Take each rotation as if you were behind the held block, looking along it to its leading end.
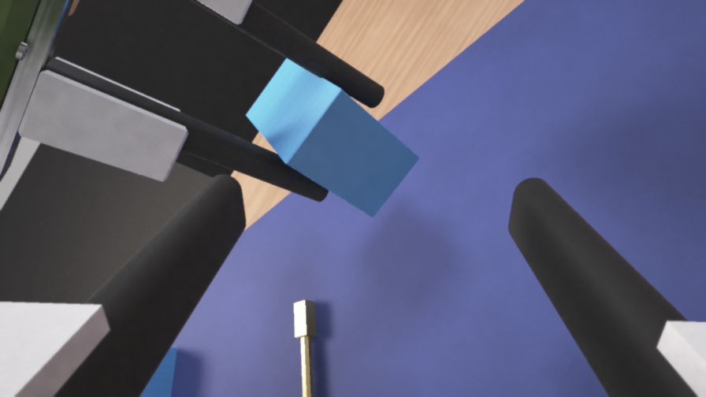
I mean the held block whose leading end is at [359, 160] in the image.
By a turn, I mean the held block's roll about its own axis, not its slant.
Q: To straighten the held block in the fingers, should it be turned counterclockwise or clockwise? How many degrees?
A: 8.7° clockwise
